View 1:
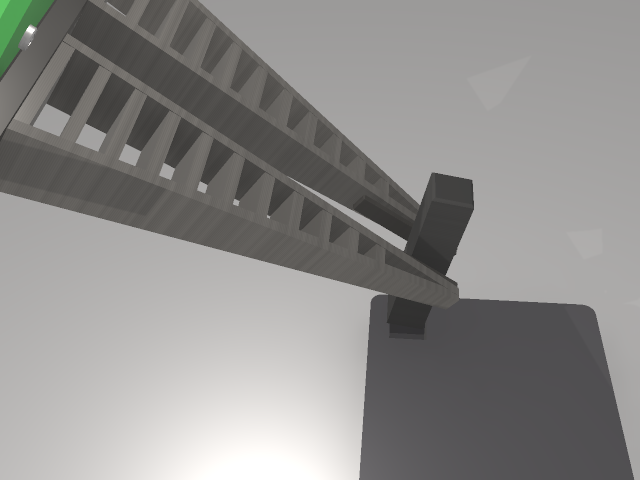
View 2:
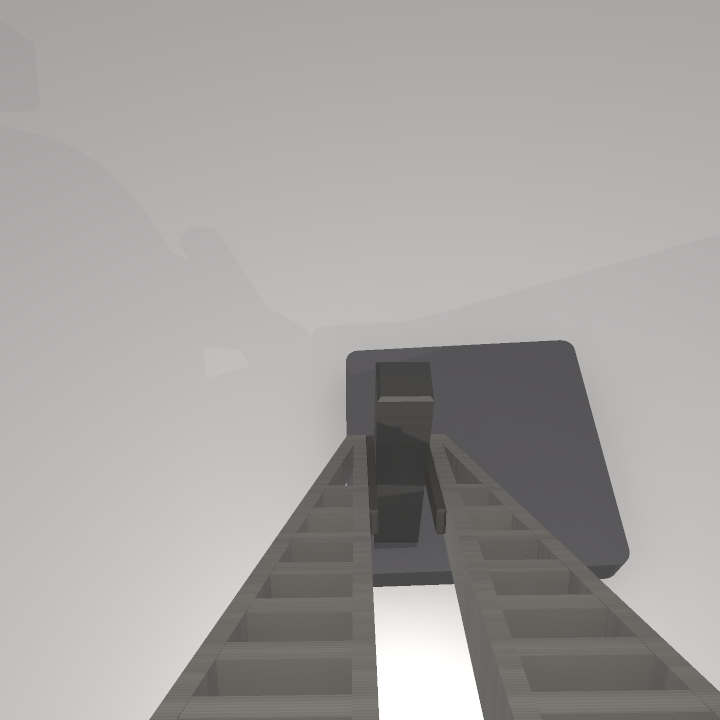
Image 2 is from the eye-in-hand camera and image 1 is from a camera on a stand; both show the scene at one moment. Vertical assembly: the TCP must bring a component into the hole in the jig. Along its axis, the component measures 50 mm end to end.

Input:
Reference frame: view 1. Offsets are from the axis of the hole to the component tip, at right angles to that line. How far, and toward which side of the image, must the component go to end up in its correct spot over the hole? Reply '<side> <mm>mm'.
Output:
right 1.3mm
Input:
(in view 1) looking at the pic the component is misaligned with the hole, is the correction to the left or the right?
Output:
to the right
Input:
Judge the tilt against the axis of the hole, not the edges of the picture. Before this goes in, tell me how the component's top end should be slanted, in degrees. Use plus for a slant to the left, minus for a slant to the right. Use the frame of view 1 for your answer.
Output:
+11°
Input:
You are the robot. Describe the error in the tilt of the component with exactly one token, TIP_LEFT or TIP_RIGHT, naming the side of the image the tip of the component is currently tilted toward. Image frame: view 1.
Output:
TIP_LEFT
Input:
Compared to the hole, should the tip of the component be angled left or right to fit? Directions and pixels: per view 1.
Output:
Right.
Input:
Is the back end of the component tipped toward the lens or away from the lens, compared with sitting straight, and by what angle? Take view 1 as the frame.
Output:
Toward the lens, 3°
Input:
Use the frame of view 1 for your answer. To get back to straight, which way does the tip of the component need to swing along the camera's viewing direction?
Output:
Toward the camera
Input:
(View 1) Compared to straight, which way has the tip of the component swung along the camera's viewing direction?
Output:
Away from the camera
